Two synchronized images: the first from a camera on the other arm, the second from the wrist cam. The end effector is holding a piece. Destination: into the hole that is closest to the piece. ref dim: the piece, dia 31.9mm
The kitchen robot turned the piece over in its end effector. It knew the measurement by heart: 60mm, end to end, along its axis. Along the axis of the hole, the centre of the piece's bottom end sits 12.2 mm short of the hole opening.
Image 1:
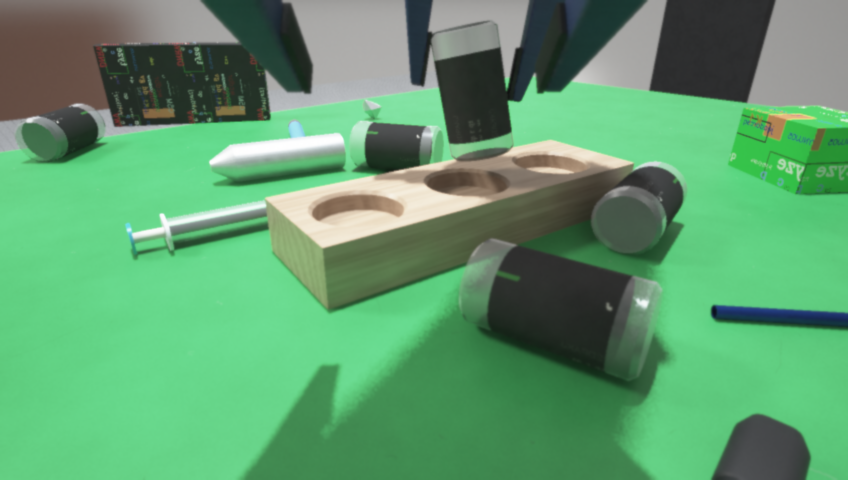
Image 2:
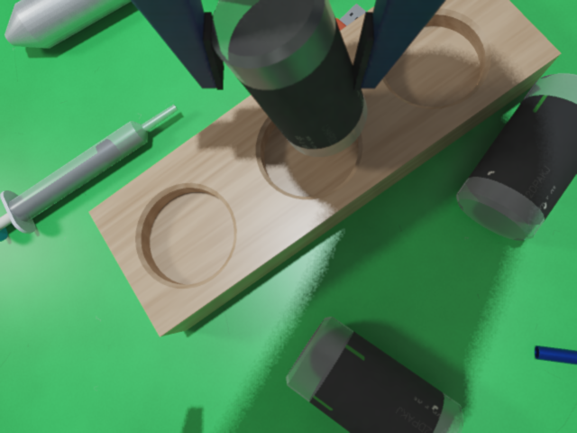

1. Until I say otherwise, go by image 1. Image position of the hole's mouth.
[466, 181]

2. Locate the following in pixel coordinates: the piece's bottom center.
[482, 154]

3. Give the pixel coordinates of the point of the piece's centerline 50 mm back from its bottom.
[466, 50]

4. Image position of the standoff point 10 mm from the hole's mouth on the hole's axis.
[467, 162]

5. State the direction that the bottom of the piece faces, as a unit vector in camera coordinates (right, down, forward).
[0.19, 0.93, 0.33]

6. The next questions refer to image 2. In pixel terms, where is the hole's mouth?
[308, 147]

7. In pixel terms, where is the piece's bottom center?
[326, 119]

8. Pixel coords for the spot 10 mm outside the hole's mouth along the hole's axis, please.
[305, 138]

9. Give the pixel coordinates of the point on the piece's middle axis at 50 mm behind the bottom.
[277, 34]

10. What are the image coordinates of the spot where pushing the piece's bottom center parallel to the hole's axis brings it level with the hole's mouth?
[328, 131]

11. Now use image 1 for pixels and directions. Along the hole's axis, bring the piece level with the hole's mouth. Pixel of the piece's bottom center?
[481, 177]

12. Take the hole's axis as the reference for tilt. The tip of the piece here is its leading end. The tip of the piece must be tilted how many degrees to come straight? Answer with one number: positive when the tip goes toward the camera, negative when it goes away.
-5°

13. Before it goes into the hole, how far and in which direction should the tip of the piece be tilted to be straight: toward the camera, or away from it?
5° away from the camera

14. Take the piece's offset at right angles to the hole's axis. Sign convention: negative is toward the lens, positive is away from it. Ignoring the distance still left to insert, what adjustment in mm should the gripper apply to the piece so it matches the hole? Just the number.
-7.1

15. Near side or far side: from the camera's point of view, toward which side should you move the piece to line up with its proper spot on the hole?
Near side

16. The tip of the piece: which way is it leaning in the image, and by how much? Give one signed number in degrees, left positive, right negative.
-12°

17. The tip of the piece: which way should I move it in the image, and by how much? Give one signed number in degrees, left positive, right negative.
12°
